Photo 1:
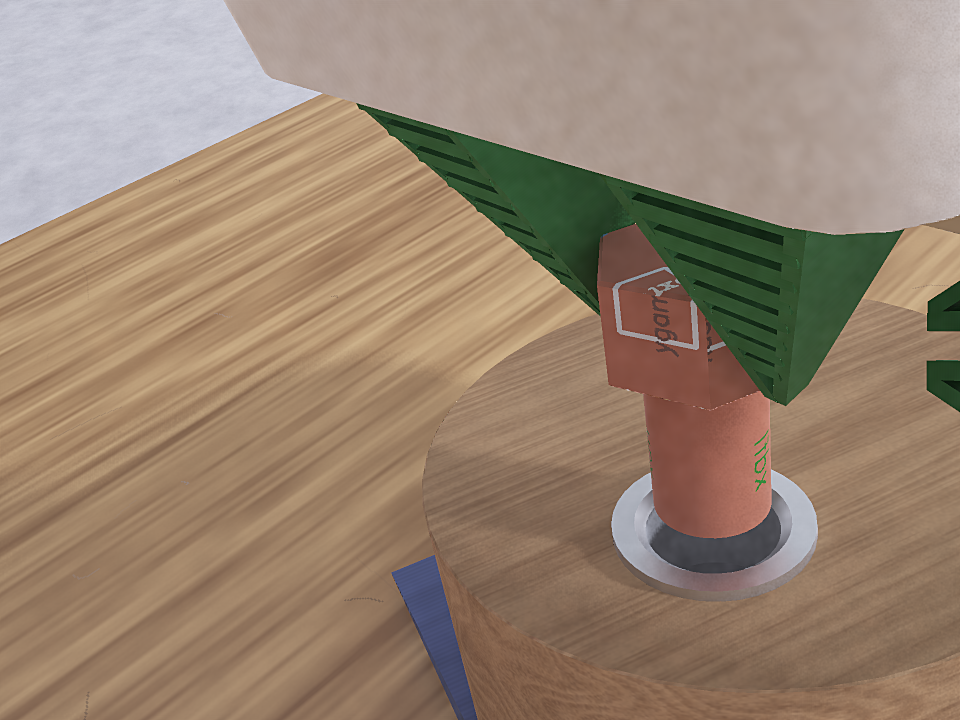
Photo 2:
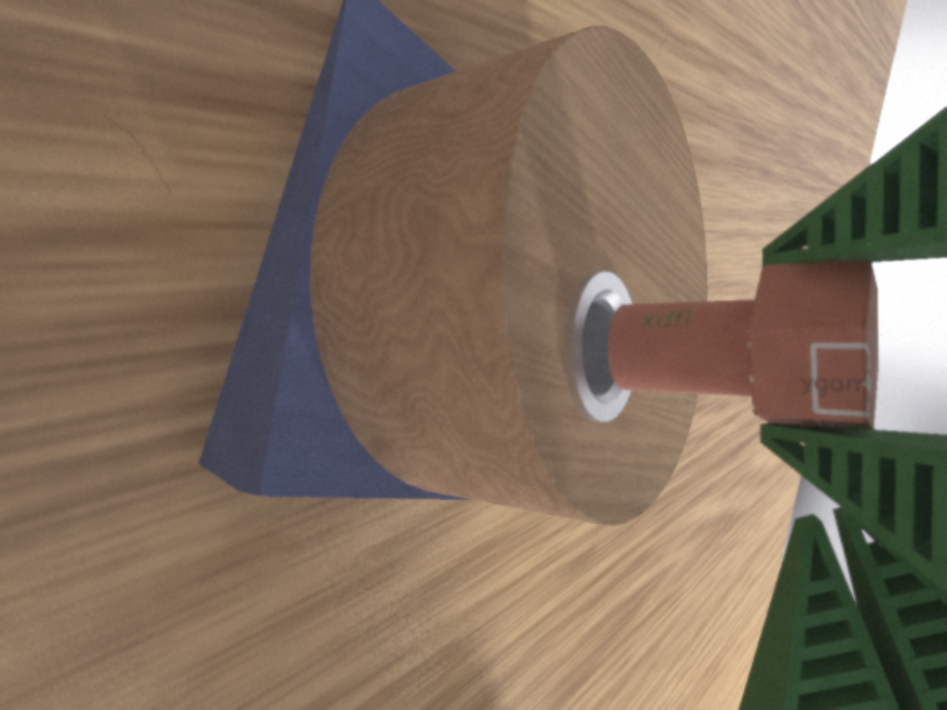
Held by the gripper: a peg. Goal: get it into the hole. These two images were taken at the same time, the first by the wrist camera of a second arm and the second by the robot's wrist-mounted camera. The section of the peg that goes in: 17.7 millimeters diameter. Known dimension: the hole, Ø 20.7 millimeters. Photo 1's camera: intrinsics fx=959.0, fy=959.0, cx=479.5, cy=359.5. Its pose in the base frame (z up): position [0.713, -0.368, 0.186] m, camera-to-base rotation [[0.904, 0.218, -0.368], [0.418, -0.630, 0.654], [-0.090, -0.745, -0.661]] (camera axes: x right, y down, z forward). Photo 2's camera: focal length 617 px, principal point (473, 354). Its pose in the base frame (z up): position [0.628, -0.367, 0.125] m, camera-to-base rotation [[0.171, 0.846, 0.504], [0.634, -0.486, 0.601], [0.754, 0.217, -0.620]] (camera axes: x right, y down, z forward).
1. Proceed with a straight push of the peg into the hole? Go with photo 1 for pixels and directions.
Yes. It's lined up and straight, so guide it straight in.
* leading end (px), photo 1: (711, 499)
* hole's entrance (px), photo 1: (711, 519)
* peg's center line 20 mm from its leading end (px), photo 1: (705, 390)
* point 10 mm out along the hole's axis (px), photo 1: (708, 468)
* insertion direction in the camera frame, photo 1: [0.17, 0.85, 0.50]
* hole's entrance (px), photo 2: (608, 346)
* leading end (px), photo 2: (625, 347)
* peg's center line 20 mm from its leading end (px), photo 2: (728, 347)
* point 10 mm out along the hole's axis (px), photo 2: (655, 347)
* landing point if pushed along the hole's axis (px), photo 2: (608, 346)
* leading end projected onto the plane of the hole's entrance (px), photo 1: (712, 518)
